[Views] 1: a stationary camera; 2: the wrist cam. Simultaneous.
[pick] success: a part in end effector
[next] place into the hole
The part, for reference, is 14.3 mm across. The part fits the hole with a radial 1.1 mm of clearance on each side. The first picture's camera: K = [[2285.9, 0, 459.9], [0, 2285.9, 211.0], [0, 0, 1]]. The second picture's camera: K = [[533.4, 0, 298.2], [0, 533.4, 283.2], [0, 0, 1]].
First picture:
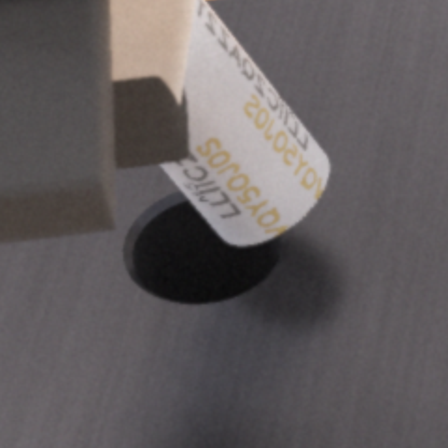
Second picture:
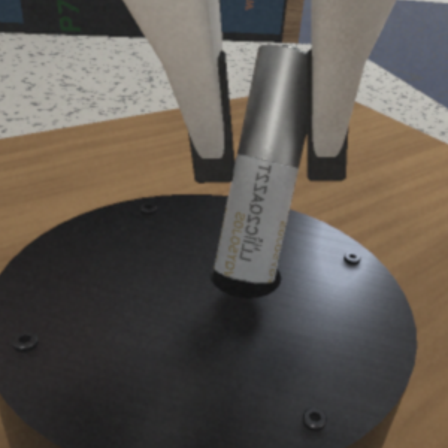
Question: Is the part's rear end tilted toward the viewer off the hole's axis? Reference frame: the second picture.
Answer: no
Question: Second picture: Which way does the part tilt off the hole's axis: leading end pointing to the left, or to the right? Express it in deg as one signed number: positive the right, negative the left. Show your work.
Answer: Leading end at (244, 275)
50 mm back along its center line: (290, 54)
If it were straight, that would be at (267, 53)
The difference has a component of 24.8 px to the right
At about 5.08 px/mm, that's 24.8 / 5.08 = 4.9 mm
Its rear end leans asin(4.9 / 50) = 6° that way, so its leading end points to the left
So: -6
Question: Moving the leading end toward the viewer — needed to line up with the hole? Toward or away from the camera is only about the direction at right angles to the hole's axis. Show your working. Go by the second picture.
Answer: The second picture: leading end at (244, 275), hole at (245, 275)
The first picture: leading end at (274, 197), hole at (205, 243)
Let g be the gap along the axis, d the offset away from the second picture's camera, and s the offset to the right in the second picture
s ≈ -0.4 mm
In the second picture it looks 0.0 mm out along the axis: 0.8 g + 0.6 d = 0.0
In the first picture it looks 8.2 mm across the axis (right is positive): -0.99 d + 0.11 s = 8.2
Solving: g = 6.2 mm, d = -8.3 mm
So: no
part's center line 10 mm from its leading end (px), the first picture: (223, 134)
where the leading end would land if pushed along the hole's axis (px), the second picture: (241, 295)
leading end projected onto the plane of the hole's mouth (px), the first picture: (281, 237)
